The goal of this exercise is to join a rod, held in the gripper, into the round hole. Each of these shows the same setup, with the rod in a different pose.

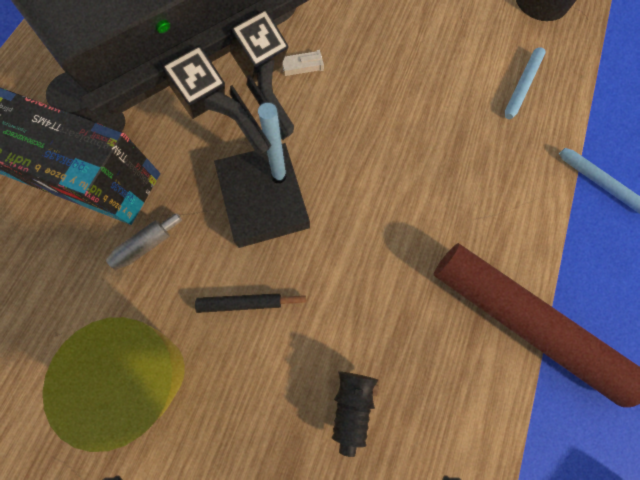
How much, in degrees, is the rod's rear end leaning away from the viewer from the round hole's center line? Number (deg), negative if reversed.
0

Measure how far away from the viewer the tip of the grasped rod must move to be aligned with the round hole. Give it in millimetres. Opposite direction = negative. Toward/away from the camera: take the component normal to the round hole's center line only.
-0.1
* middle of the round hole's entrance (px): [278, 176]
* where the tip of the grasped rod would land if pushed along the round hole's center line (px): [279, 176]

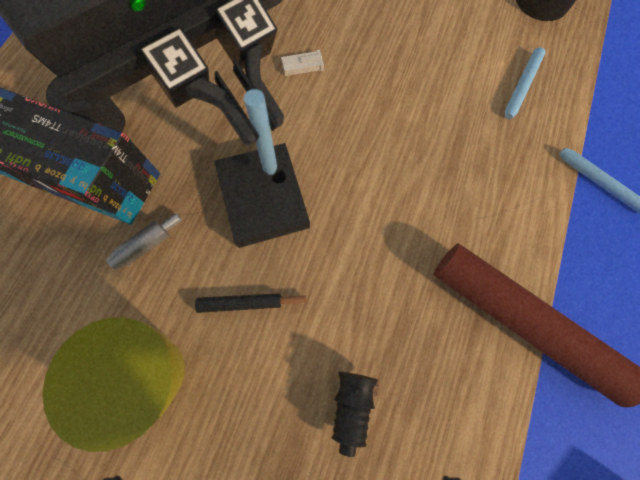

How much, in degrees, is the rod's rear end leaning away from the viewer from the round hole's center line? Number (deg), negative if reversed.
0

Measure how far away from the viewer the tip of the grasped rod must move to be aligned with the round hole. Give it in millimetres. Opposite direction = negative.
+0.8
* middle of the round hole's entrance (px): [278, 176]
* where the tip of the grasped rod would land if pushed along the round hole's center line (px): [272, 179]

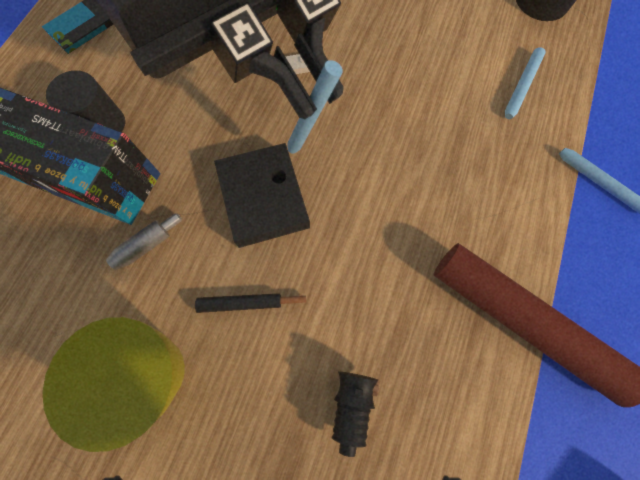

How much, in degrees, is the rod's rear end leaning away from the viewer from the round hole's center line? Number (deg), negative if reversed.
+1

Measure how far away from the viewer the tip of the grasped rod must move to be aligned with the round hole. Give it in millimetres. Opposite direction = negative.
-8.9
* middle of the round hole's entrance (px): [278, 176]
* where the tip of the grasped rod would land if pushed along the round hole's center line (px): [292, 160]

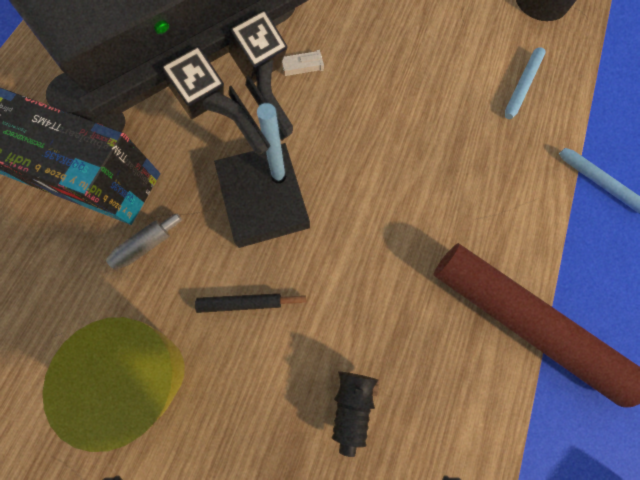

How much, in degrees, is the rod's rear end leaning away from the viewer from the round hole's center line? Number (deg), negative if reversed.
0

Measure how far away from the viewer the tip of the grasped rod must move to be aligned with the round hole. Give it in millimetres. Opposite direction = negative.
+0.1
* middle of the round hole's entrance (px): [278, 176]
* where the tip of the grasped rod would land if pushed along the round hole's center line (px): [278, 176]

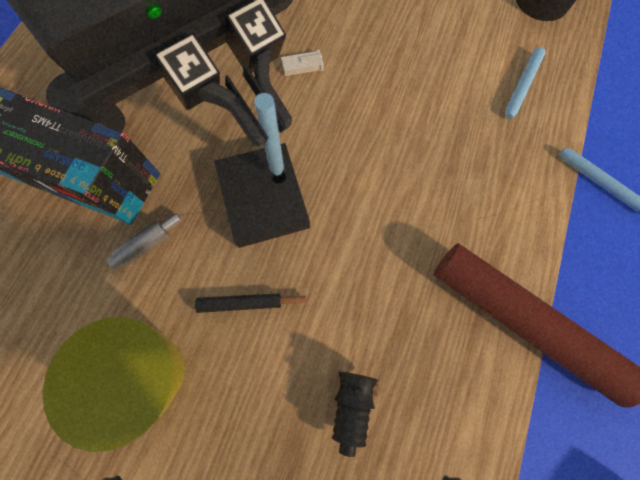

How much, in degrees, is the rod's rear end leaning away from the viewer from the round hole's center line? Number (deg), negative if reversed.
0

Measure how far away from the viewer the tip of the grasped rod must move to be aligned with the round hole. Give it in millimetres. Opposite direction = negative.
-0.2
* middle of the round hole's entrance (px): [278, 176]
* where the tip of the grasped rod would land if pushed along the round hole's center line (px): [278, 176]

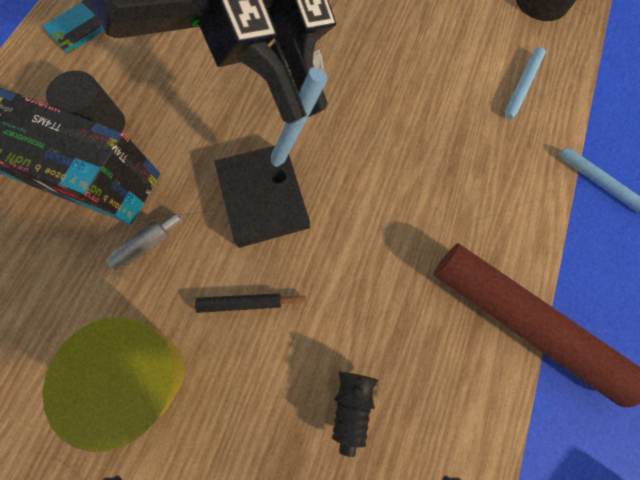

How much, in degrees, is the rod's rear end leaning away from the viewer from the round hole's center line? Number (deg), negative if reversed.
+4

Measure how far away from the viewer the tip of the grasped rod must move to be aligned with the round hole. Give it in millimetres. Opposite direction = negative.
-0.2
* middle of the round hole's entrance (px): [278, 176]
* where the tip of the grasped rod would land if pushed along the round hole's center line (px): [278, 176]
